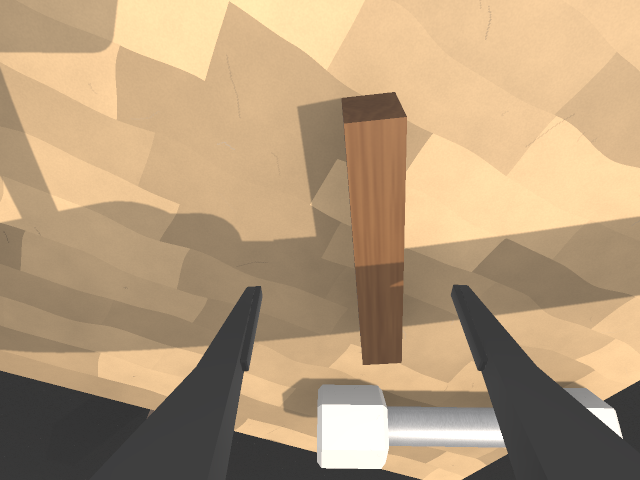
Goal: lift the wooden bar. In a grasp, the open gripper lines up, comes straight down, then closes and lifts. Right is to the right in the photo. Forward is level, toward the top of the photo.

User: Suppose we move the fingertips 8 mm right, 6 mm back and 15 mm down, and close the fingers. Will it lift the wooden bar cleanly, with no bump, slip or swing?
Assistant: No

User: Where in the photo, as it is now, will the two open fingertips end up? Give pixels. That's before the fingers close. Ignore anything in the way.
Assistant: [285, 277] and [458, 275]

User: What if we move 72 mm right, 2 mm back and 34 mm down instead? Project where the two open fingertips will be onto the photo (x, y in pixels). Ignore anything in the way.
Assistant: [426, 244] and [588, 242]

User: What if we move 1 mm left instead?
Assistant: [260, 290] and [449, 289]
